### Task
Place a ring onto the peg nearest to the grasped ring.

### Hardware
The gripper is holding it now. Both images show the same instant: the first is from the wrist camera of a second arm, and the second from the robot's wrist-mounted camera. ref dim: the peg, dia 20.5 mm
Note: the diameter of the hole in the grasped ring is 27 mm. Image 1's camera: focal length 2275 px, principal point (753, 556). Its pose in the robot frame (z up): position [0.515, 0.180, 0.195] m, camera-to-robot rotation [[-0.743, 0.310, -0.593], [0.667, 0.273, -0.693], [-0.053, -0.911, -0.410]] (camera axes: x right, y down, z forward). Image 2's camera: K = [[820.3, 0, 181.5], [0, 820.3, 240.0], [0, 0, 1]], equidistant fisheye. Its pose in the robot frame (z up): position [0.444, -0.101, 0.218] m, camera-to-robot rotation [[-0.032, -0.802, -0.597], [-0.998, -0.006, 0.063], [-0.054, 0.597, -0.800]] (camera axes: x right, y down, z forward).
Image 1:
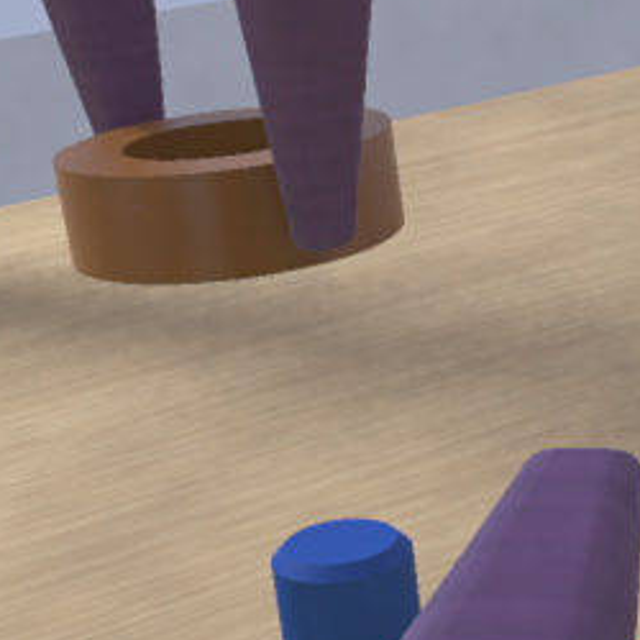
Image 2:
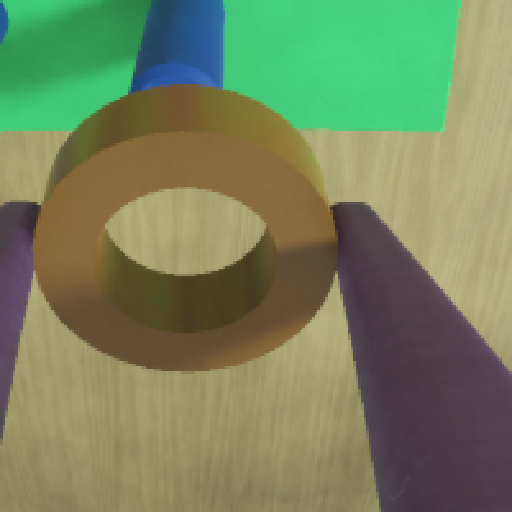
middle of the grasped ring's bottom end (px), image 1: (240, 241)
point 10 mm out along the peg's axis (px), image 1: (331, 476)
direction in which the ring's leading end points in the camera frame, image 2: [0.01, -0.60, 0.80]
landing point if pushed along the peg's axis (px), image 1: (286, 544)

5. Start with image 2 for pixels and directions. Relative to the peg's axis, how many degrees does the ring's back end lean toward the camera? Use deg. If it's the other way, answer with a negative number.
0

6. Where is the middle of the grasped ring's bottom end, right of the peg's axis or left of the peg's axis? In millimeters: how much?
right, 4.1 mm
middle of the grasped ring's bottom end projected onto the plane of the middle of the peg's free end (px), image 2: (196, 85)
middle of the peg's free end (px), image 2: (173, 111)
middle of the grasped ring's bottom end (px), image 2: (185, 209)
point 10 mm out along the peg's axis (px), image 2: (170, 134)
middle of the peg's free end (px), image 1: (340, 540)
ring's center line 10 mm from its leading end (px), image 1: (228, 168)
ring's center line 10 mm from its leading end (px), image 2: (185, 248)
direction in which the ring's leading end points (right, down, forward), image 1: [0.08, 0.93, 0.37]

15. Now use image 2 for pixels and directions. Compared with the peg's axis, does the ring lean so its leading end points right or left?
left

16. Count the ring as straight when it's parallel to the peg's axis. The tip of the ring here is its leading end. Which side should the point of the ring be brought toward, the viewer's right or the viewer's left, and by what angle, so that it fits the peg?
The viewer's right, 3°

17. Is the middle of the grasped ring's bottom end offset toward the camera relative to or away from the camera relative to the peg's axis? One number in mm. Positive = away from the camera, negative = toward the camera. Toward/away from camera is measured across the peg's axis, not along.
-6.6
